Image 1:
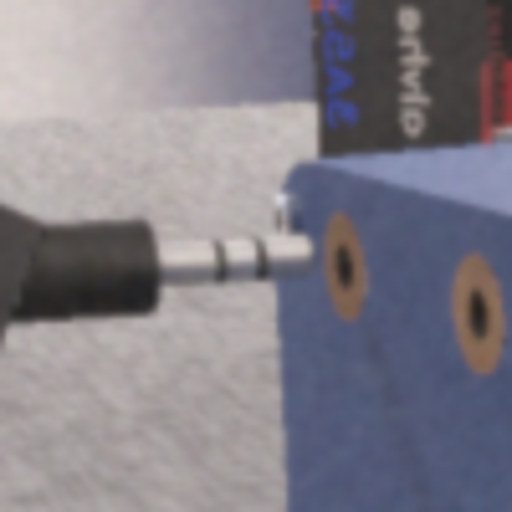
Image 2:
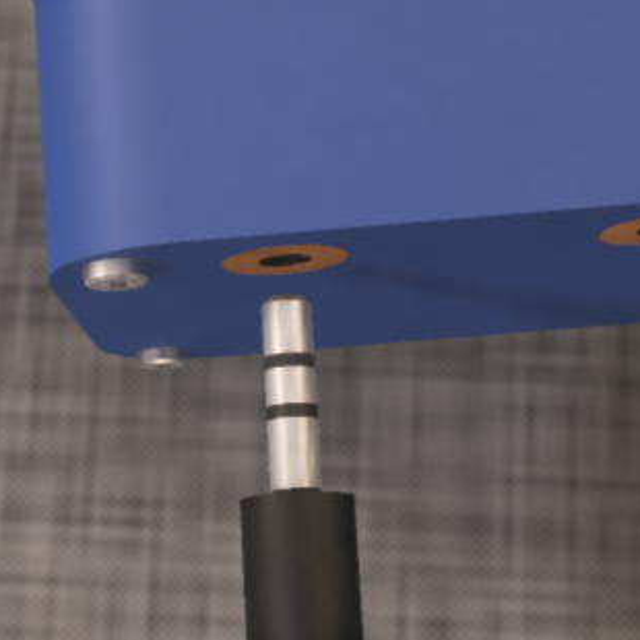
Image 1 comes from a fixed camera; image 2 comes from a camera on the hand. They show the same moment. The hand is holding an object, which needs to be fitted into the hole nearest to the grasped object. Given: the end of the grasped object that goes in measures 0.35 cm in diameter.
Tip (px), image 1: (309, 257)
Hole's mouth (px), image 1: (344, 267)
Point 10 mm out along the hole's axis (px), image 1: (232, 278)
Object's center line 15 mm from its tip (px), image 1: (135, 267)
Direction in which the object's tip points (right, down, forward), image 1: [0.92, -0.13, 0.37]
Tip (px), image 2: (285, 298)
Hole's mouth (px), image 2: (284, 259)
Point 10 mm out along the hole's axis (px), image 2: (296, 398)
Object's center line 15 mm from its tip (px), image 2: (297, 512)
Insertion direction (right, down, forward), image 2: [-0.07, -0.98, 0.21]
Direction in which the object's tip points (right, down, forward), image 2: [-0.04, -0.97, 0.24]
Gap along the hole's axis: 3.0 mm
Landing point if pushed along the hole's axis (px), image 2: (282, 256)
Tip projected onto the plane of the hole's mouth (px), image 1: (343, 253)

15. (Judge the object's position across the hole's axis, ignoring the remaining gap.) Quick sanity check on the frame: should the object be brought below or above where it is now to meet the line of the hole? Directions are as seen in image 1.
Below

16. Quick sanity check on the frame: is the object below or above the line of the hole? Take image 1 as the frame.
Above

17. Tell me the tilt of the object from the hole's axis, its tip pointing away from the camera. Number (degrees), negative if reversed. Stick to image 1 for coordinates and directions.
-1

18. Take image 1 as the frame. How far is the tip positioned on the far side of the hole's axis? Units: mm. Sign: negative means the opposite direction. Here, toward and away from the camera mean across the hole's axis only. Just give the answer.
0.0

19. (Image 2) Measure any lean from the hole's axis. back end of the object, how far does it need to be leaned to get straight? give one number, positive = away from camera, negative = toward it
+2°

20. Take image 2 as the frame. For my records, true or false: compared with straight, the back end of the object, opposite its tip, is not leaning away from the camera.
True

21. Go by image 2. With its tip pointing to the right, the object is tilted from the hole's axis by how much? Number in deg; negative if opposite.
2

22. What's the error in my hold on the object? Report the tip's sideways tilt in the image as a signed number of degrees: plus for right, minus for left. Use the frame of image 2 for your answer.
2°
